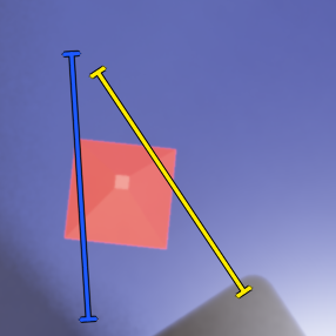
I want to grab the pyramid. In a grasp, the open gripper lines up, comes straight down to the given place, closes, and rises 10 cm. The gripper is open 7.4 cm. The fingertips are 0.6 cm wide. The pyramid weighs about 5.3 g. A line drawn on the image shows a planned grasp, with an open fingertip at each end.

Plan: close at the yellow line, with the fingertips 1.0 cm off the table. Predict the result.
A finger catches its edge, and pushes it aside.
